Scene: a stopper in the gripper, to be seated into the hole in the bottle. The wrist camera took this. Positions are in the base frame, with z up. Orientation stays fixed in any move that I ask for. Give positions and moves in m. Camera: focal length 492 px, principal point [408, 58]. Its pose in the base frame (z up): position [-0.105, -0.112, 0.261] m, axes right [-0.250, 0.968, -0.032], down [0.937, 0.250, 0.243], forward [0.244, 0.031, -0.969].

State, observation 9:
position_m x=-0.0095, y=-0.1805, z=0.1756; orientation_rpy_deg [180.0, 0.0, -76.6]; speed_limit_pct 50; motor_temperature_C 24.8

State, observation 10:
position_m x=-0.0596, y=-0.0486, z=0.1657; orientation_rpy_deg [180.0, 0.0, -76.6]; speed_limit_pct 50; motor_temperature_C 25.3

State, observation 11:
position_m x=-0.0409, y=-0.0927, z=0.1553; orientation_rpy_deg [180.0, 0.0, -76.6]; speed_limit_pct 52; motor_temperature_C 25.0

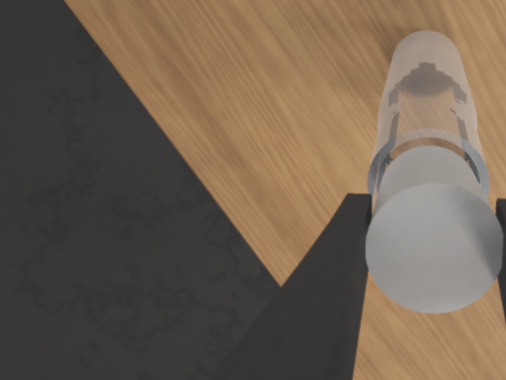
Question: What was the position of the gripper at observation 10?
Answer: x=-0.0596, y=-0.0486, z=0.1657

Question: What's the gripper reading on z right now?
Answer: 0.1553 m

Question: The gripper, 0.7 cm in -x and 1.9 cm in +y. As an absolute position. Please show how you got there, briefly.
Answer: Now at x=-0.0409, y=-0.0927, z=0.1553
Move by x=-0.0070, y=0.0190, z=0.0000
x: -0.0409 - 0.0070 = -0.0479
y: -0.0927 + 0.0190 = -0.0737
z: 0.1553 + 0.0000 = 0.1553
Answer: x=-0.0479, y=-0.0737, z=0.1553
